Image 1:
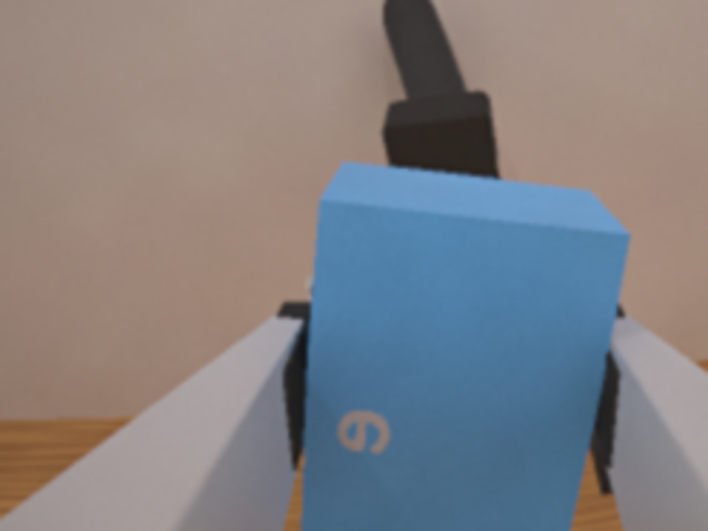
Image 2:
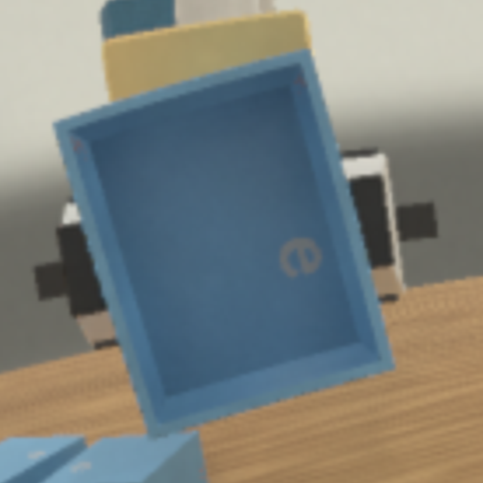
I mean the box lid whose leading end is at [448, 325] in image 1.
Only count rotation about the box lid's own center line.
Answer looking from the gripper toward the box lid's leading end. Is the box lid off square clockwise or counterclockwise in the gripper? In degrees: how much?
7.0 degrees clockwise
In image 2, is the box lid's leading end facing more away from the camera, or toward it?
Toward
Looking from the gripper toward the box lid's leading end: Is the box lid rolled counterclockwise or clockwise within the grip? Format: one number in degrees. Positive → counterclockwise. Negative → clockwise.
-7.0
